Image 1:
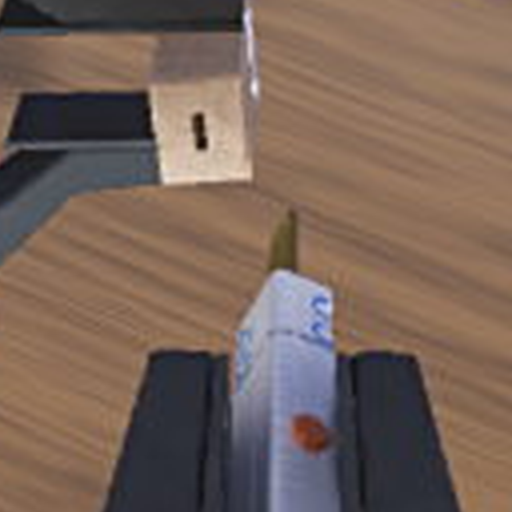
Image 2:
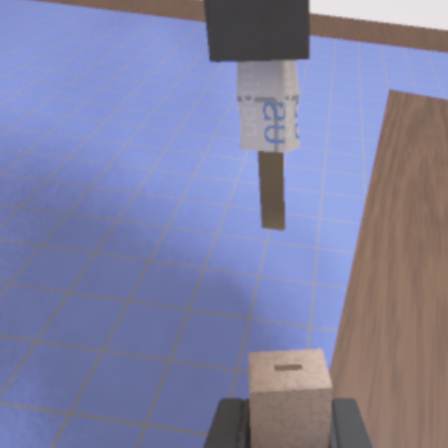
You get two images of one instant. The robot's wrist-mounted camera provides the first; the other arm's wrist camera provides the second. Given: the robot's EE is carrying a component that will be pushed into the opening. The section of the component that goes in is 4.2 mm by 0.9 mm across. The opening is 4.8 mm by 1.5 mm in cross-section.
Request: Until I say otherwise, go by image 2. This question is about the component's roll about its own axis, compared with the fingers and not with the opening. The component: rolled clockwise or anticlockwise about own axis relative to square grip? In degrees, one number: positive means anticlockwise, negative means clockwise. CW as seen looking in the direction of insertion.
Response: -26
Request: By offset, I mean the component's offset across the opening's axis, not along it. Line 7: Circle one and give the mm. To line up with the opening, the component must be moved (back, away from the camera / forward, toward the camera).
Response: Forward, toward the camera, 10 mm
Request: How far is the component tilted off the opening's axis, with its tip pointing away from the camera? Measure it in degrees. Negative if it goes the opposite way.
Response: -1
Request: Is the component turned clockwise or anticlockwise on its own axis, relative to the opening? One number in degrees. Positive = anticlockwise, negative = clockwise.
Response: -31
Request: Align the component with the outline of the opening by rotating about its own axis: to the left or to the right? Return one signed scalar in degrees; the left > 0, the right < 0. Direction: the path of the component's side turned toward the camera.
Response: -31
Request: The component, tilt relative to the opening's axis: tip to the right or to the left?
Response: right
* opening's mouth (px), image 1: (199, 132)
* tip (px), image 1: (283, 226)
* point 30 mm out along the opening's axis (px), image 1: (172, 304)
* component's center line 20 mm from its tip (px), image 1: (282, 367)
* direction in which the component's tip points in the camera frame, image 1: [0.01, -0.38, 0.93]
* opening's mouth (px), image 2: (288, 367)
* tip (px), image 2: (273, 228)
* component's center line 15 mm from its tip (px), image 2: (269, 140)
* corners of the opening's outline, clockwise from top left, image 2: (274, 365), (301, 363), (302, 369), (274, 371)
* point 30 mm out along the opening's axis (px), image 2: (289, 199)
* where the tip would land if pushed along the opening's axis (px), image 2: (274, 334)
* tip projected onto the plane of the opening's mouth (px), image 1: (286, 112)
